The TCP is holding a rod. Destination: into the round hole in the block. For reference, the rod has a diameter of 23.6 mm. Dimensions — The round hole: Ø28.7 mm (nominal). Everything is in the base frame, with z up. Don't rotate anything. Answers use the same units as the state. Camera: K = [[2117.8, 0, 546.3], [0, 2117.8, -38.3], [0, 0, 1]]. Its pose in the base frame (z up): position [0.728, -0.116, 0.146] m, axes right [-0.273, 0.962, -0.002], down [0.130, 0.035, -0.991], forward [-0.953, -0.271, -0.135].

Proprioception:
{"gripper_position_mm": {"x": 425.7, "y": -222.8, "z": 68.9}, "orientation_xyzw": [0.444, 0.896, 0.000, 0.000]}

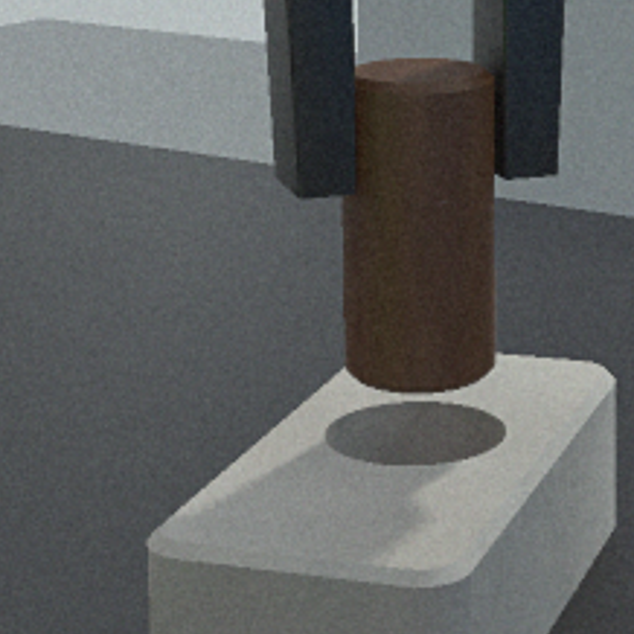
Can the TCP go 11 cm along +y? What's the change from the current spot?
{"x": 0.0, "y": 110.0, "z": 0.0}
